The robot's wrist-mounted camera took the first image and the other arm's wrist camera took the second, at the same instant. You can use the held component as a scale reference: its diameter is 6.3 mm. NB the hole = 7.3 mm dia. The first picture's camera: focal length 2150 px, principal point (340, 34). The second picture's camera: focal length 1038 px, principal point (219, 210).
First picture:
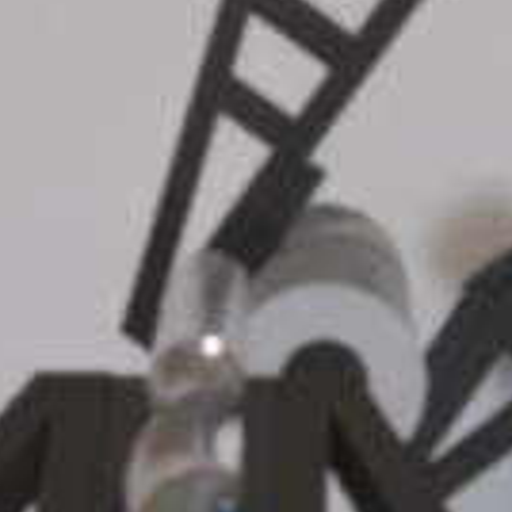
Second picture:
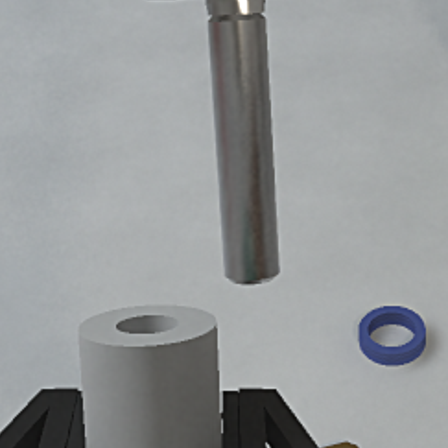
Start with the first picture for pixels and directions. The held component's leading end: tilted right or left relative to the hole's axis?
left
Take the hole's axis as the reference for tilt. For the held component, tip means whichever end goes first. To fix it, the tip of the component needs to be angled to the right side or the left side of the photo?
It needs to be angled to the right side.
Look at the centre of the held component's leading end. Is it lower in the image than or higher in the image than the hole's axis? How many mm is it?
higher, 8.6 mm
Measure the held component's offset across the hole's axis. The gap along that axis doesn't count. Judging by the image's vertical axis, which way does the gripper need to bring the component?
Down
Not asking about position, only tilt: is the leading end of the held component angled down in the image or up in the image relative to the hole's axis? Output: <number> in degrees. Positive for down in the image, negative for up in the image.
-0.1
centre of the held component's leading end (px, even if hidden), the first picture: (208, 290)
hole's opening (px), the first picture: (324, 384)
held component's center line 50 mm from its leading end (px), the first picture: (185, 492)
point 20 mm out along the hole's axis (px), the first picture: (324, 457)
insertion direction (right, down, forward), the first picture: [-0.01, -0.09, 1.00]
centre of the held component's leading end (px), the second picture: (252, 278)
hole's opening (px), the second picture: (147, 324)
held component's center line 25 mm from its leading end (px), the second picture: (238, 52)
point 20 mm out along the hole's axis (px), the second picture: (137, 150)
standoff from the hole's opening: 5.4 mm
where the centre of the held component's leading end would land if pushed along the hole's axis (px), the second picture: (253, 324)
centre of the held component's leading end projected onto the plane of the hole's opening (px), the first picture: (212, 275)
